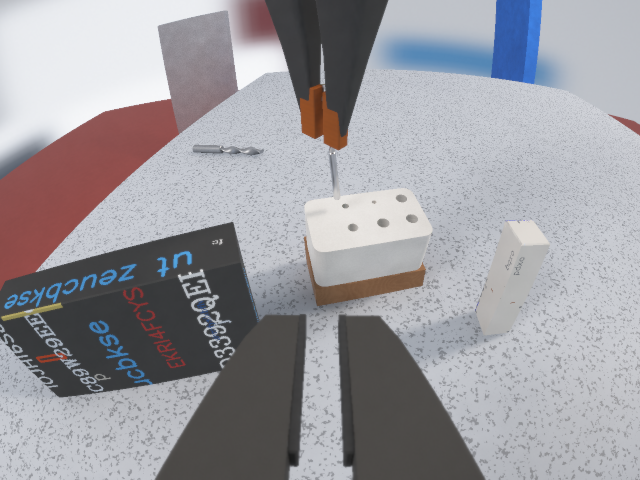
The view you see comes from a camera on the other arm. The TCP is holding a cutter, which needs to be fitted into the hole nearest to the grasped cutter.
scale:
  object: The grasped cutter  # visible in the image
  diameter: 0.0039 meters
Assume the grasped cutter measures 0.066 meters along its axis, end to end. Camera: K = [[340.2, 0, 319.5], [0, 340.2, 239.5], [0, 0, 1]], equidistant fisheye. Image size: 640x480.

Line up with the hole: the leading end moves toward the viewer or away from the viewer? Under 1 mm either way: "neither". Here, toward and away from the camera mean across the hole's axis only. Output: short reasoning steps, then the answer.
Leading end at (337, 198), hole at (345, 206)
Gap along the axis ≈ 7.5 mm
Pushed straight in, it lands at (337, 208)
Its miss has a component of 2.4 px toward the viewer
Scale that way ≈ 1.18 px/mm
Offset = 2.4 / 1.18 = 2.0 mm
Answer: away
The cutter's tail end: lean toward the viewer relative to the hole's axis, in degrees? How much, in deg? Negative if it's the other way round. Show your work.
Leading end at (337, 198)
50 mm back along its center line: (327, 114)
If it were straight, that would be at (338, 119)
The difference has a component of 5.1 px away from the viewer
At about 0.97 px/mm, that's 5.1 / 0.97 = 5.3 mm
Its tail end leans asin(5.3 / 50) = 6° that way, so its leading end points toward the viewer
Answer: -6
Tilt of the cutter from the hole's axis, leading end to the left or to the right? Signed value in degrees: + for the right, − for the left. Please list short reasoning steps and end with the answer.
Leading end at (337, 198)
50 mm back along its center line: (327, 114)
If it were straight, that would be at (338, 119)
The difference has a component of 11.6 px to the left
At about 2.12 px/mm, that's 11.6 / 2.12 = 5.5 mm
Its tail end leans asin(5.5 / 50) = 6° that way, so its leading end points to the right
Answer: 6
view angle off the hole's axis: 47°
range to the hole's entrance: 19.7 cm
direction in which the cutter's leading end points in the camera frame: [0.12, 0.74, 0.67]
